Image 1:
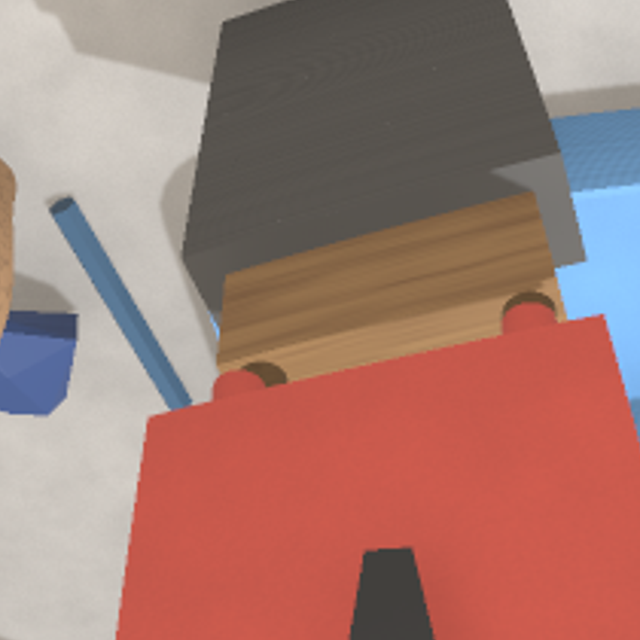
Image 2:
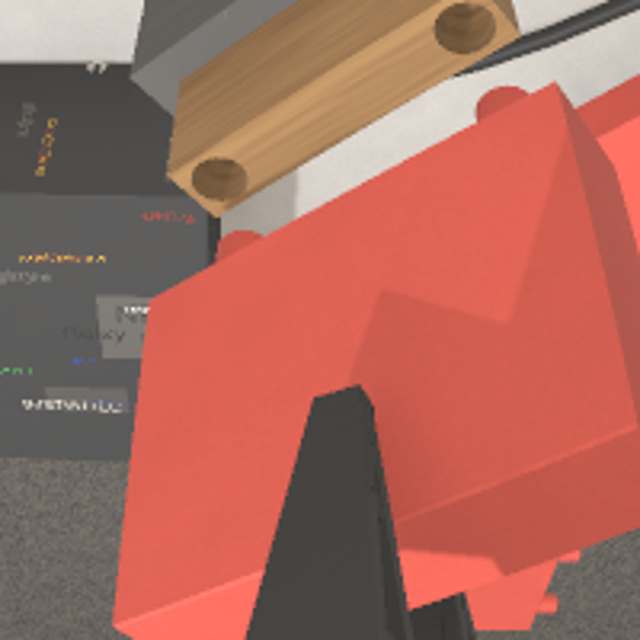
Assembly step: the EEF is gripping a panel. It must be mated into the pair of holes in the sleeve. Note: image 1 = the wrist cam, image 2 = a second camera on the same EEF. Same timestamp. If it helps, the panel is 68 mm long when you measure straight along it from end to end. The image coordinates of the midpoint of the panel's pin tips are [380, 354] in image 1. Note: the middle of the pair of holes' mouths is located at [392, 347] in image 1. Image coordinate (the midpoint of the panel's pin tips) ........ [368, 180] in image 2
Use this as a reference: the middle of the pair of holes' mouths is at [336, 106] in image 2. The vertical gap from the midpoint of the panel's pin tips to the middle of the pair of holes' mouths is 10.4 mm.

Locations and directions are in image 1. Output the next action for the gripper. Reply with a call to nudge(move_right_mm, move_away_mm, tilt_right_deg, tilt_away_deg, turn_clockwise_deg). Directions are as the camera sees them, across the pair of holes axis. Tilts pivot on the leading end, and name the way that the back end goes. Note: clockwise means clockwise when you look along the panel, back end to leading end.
nudge(1.9, 7.4, 0, 0, -2)
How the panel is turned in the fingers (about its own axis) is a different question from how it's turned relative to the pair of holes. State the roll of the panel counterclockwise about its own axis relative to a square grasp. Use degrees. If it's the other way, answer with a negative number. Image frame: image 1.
11.2
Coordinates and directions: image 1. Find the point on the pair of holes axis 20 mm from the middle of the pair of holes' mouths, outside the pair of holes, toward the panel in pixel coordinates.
[397, 429]
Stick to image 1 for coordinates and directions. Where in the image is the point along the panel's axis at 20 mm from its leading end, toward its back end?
[385, 444]
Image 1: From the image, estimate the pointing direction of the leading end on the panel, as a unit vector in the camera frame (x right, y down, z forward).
[0.01, -0.78, 0.63]
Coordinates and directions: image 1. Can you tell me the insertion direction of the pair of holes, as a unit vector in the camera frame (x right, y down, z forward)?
[0.01, -0.78, 0.63]
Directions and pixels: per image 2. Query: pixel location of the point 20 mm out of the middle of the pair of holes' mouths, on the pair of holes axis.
[338, 191]
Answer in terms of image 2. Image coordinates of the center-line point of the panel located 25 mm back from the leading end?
[375, 300]
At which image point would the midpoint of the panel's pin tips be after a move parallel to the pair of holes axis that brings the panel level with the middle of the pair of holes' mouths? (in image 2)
[366, 137]
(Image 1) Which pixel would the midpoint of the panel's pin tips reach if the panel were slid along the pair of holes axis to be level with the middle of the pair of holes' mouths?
[378, 313]
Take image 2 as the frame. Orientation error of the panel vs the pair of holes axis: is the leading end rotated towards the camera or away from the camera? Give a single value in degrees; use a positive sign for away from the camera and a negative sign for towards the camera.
0.0
